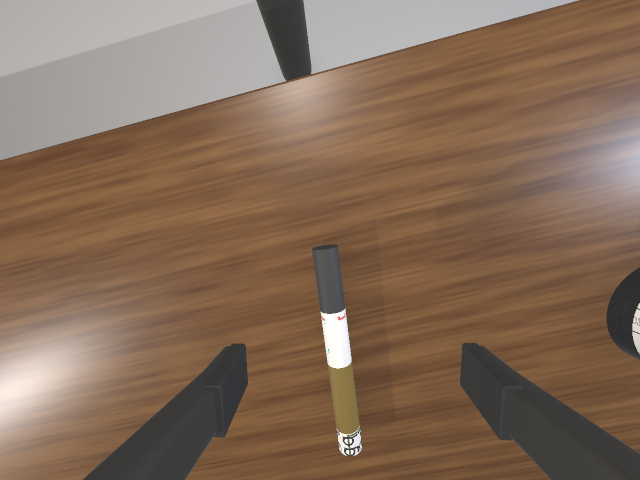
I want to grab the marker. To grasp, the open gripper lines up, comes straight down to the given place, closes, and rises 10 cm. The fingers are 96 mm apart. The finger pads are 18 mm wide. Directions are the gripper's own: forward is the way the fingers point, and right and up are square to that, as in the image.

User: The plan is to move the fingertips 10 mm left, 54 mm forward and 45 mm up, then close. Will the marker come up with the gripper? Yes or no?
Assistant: Yes

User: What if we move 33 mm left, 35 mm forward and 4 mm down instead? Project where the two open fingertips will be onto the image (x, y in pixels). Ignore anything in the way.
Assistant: [210, 333] and [372, 333]

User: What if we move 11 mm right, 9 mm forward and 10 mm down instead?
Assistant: [275, 372] and [472, 372]

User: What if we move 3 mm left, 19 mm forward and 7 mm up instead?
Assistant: [251, 330] and [437, 330]

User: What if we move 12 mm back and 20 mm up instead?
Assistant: [235, 335] and [478, 334]
